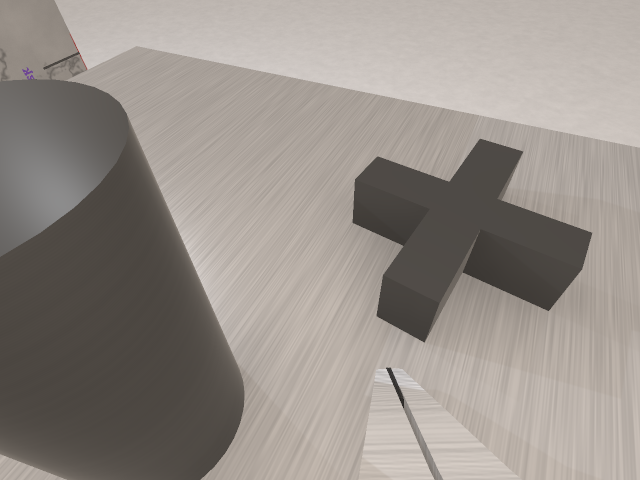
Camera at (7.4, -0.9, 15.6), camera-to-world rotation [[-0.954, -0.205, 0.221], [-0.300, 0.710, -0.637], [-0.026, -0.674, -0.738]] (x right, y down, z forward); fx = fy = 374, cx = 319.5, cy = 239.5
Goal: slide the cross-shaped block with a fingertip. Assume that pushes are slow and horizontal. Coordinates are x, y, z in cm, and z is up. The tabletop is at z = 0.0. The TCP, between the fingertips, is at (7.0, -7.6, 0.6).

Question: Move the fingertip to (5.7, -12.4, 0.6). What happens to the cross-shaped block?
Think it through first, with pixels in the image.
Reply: The push goes from (388, 374) to (431, 287).
In the image, it goes mostly up.
The center of mass is at (455, 227). Projected to the push's height, it's at (451, 240).
The push's line passes through the center of mass.
Pushing up, through the center of mass, slides it with almost no turn.
Answer: It slides along with almost no turn.
